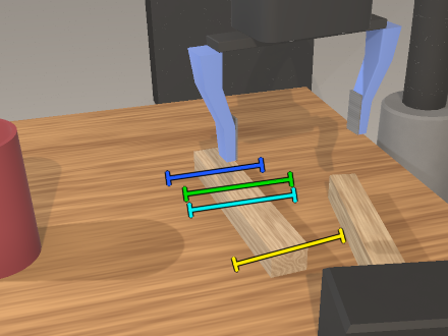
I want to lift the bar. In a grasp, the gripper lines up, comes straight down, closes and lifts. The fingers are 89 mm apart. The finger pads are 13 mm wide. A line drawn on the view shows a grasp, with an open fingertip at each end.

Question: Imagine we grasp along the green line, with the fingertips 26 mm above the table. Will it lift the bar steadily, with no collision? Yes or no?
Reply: No
